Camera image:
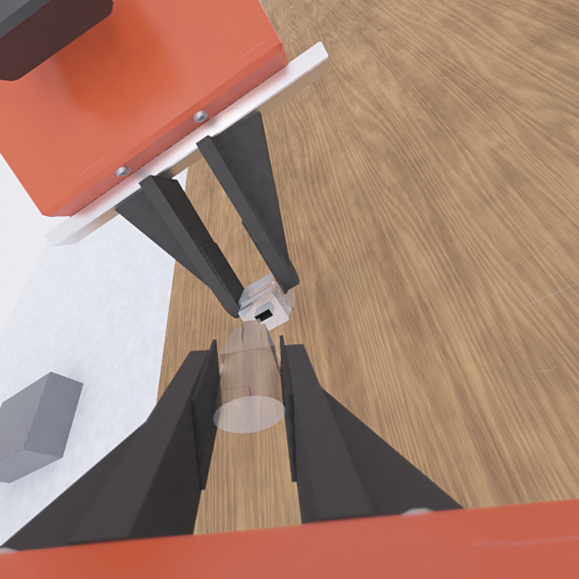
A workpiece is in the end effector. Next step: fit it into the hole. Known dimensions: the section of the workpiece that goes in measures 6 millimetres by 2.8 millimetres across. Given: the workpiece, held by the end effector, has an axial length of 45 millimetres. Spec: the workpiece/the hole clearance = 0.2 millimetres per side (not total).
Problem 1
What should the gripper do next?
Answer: Swing the workpiece's tail end 6.7 degrees left, pivoting on its tip. Turn it 22.9 degrees counterclockwise, as seen from its tail end. Shift the workpiece 3.3 mm right. Then guide it straight in.
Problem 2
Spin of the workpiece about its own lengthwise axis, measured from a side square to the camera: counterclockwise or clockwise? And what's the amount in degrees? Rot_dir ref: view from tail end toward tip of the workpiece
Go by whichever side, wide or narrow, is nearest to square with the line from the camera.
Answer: counterclockwise, 11.9 degrees
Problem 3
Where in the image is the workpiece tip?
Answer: (252, 323)
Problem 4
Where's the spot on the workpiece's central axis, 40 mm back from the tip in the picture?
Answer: (249, 400)
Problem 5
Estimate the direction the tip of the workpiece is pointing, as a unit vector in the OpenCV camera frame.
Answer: [-0.08, -0.38, 0.92]
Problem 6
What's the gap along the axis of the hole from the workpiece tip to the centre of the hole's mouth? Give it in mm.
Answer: 9.1 mm
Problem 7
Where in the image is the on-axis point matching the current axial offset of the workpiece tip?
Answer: (261, 327)
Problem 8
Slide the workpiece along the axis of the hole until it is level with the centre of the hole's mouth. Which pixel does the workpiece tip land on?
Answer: (255, 312)
